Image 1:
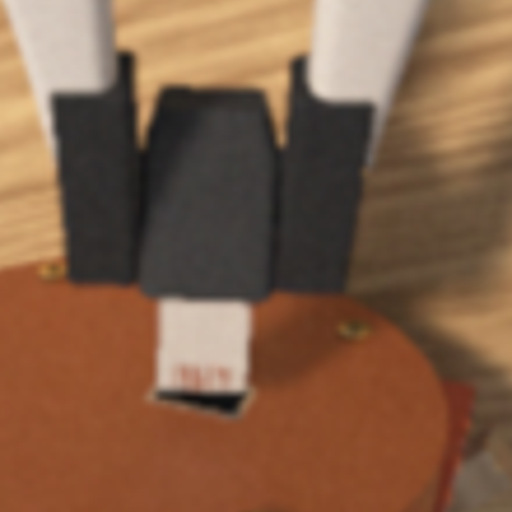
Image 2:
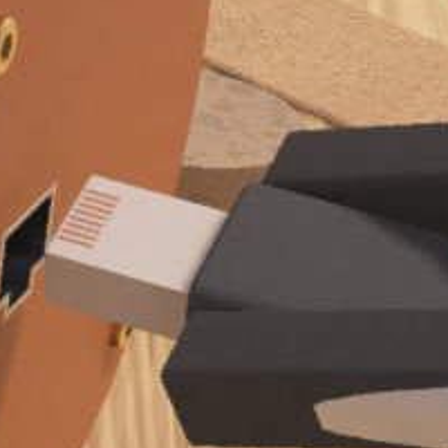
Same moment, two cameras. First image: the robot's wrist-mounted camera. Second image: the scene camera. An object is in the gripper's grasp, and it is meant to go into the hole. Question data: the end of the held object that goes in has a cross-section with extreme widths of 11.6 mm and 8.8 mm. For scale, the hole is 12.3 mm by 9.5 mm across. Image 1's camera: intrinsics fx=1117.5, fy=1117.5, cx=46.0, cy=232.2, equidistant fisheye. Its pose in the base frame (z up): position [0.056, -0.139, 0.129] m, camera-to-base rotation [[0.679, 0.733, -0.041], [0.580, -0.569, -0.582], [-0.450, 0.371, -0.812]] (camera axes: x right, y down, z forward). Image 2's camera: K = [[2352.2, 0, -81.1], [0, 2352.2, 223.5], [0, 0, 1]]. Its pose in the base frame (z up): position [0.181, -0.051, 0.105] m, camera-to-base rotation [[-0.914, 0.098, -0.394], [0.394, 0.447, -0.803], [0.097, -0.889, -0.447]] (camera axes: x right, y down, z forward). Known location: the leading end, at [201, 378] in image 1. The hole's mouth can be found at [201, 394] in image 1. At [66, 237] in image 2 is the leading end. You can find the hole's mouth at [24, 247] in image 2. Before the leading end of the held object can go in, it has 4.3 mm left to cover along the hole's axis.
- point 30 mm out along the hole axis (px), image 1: [210, 197]
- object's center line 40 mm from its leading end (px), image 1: [212, 97]
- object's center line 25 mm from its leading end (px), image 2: [317, 309]
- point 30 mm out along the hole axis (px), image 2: [321, 334]
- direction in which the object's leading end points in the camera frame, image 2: [-0.91, -0.27, 0.33]
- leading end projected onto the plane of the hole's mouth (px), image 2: [25, 225]
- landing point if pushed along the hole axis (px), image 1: [200, 405]

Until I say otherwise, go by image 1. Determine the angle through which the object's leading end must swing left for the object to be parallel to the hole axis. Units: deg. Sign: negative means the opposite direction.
0

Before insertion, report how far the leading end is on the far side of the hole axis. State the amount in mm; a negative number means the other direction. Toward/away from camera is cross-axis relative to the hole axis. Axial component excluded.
-2.9

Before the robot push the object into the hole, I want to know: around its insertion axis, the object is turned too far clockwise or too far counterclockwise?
Too far counterclockwise

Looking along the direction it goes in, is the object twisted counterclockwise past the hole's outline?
Yes.
